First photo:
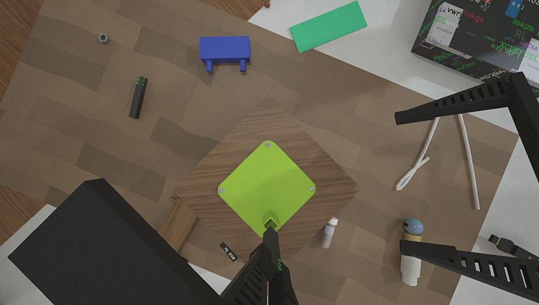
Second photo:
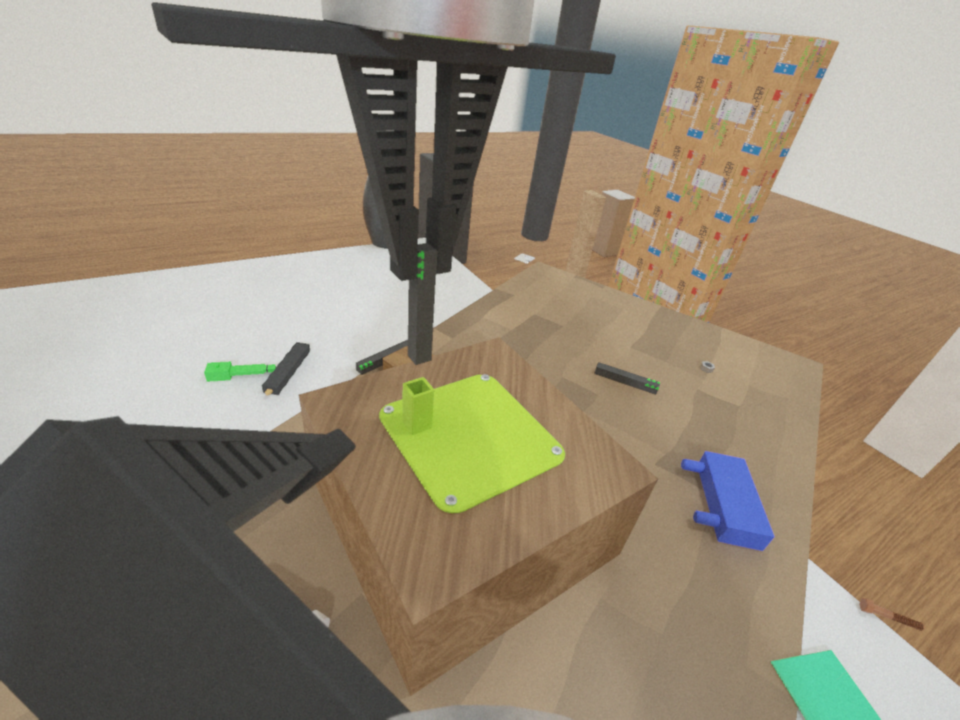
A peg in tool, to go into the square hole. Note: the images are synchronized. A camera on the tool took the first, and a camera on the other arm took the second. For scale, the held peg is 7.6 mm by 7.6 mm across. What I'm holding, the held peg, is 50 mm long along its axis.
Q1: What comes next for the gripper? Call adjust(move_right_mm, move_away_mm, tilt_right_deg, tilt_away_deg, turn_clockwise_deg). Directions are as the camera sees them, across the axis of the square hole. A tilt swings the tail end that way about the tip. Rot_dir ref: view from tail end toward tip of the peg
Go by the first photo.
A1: adjust(0.0, 0.0, 0, 0, 0)
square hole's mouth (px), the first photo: (270, 225)
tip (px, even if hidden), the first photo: (270, 232)
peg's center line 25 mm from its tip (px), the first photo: (270, 248)
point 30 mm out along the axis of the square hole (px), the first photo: (270, 241)
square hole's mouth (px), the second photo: (418, 387)
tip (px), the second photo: (419, 359)
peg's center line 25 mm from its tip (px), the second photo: (421, 307)
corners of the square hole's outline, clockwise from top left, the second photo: (406, 384), (422, 379), (430, 389), (414, 395)
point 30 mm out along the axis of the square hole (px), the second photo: (420, 330)
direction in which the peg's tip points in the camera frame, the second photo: [-0.10, 0.80, 0.59]
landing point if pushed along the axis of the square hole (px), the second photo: (418, 387)
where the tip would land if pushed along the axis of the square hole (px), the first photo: (270, 225)
